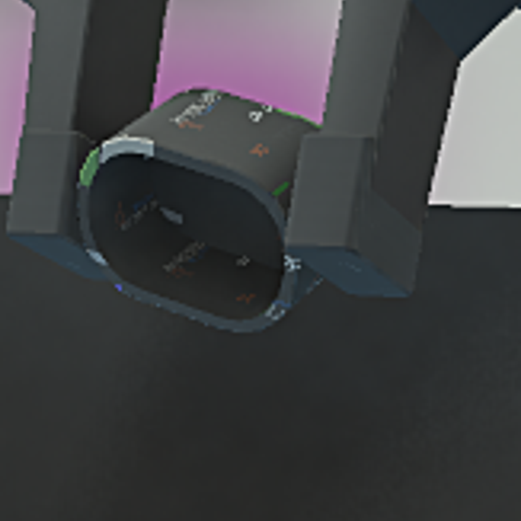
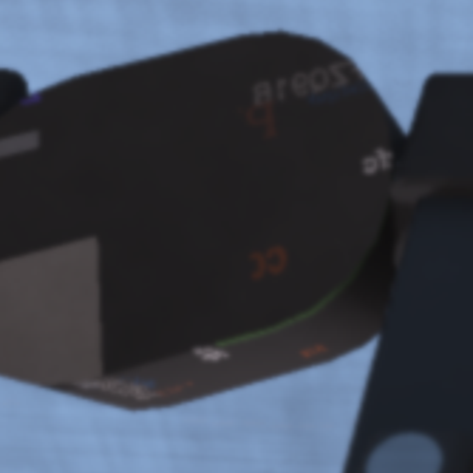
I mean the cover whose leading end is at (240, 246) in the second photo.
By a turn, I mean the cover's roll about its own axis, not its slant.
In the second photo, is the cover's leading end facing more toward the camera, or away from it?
away
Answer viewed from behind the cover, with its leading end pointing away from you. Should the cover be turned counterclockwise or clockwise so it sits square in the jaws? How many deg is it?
clockwise, 15°
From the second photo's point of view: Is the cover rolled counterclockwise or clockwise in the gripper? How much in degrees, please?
counterclockwise, 15°
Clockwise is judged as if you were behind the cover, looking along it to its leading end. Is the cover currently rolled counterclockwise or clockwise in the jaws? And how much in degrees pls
counterclockwise, 15°
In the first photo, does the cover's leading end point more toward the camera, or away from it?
toward
